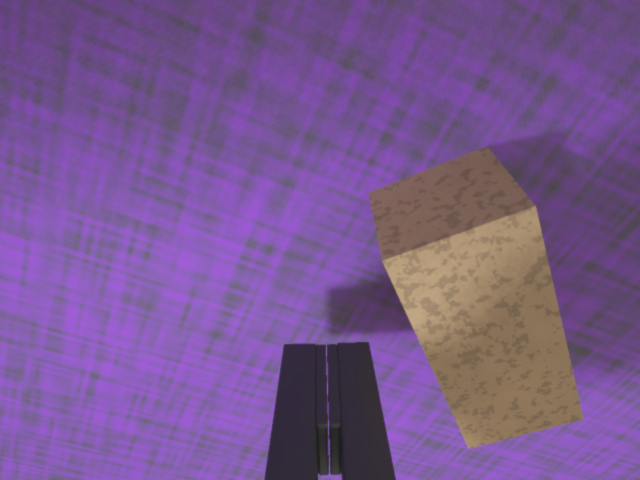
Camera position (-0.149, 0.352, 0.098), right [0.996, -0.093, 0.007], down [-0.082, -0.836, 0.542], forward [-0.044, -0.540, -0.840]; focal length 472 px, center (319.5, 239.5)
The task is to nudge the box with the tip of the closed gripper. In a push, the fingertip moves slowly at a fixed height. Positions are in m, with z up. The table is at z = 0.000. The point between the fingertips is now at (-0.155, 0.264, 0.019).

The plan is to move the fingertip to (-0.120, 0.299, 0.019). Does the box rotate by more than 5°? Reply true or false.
true

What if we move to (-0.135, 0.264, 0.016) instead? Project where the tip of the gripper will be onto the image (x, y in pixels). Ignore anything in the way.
(406, 354)

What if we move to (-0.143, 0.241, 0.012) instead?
(375, 405)

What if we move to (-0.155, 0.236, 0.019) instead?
(335, 439)
